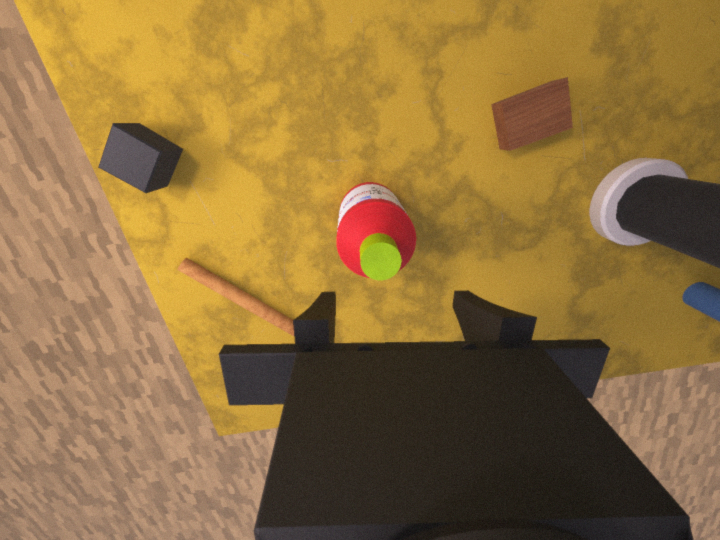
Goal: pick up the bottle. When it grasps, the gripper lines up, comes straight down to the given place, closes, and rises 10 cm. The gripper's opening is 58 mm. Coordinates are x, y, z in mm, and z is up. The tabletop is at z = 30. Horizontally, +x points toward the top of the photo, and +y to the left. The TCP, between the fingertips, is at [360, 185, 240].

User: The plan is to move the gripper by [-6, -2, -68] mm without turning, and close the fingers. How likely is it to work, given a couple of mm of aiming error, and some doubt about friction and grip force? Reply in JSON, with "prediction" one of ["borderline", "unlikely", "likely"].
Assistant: {"prediction": "borderline"}

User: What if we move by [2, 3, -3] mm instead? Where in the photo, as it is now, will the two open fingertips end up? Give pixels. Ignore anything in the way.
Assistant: [329, 293] and [445, 292]

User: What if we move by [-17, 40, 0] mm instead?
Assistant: [258, 330] and [372, 328]

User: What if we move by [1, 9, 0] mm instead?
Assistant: [317, 298] and [435, 297]

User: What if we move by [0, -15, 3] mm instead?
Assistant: [366, 302] and [485, 301]
